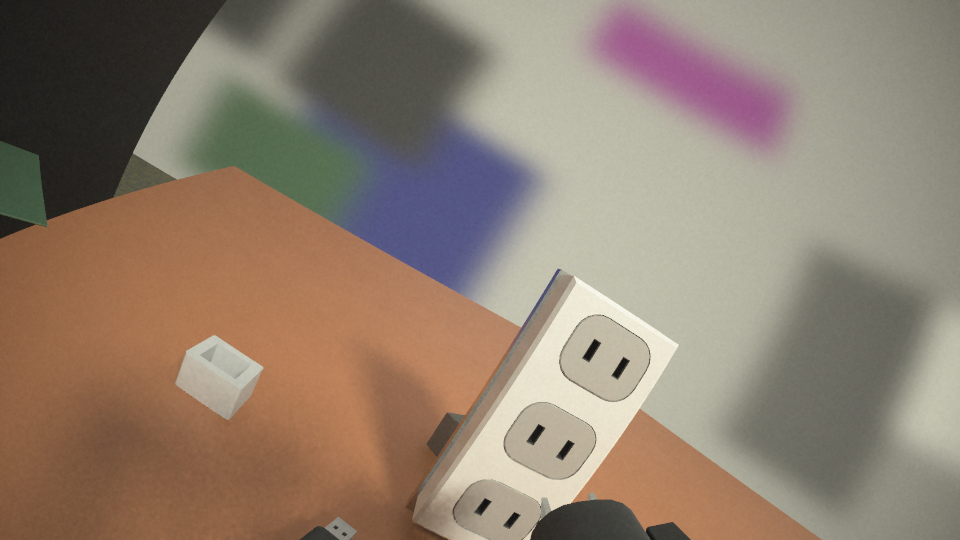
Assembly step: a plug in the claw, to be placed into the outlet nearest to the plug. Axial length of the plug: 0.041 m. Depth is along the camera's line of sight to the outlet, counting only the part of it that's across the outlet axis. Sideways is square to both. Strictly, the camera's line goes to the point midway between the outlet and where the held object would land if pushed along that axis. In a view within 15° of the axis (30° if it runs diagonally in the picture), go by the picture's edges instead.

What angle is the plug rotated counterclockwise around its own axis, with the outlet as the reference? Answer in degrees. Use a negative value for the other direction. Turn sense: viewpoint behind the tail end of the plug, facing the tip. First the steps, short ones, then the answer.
Across its tip, its midline runs from (540, 506) to (592, 501)
Matched to the outlet, that would run from (545, 494) to (587, 513)
So it's rolled about 33° counterclockwise
Answer: +33
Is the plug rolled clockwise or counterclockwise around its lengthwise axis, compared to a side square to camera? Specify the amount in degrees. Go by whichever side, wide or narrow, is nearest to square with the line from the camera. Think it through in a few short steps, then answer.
Across its tip, its midline runs from (540, 506) to (592, 501)
Square to the camera, that would run from (542, 513) to (591, 494)
So it's rolled about 20° clockwise
Answer: 20° clockwise
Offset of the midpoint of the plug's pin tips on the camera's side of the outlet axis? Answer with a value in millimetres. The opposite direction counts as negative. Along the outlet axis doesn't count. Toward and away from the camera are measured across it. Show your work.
Tip at (567, 504), outlet at (550, 442)
Gap along the axis ≈ 38.6 mm
Pushed straight in, it lands at (545, 446)
Its miss has a component of 1.4 px farther from the camera
Scale that way ≈ 2.48 px/mm
Offset = 1.4 / 2.48 = 0.6 mm
Answer: -0.6
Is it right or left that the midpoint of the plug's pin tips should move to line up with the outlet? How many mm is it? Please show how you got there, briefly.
Tip at (567, 504), outlet at (550, 442)
Gap along the axis ≈ 38.6 mm
Pushed straight in, it lands at (545, 446)
Its miss has a component of 6.2 px left
Scale that way ≈ 2.86 px/mm
Offset = 6.2 / 2.86 = 2.2 mm
Answer: 2.2 mm right
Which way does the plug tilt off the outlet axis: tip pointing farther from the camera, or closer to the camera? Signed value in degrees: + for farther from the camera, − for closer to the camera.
+1
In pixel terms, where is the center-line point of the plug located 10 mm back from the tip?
(575, 524)
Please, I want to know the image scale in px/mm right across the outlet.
2.9
